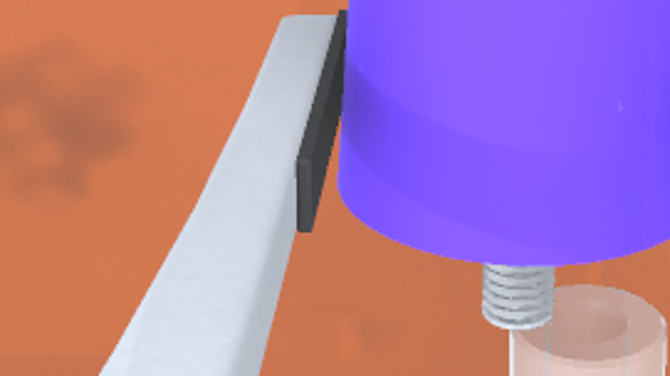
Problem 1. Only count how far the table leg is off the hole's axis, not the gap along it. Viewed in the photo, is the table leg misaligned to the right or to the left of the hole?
Left

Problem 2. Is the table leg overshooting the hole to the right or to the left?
left

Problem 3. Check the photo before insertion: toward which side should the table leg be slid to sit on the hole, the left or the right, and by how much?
The right, 6 mm
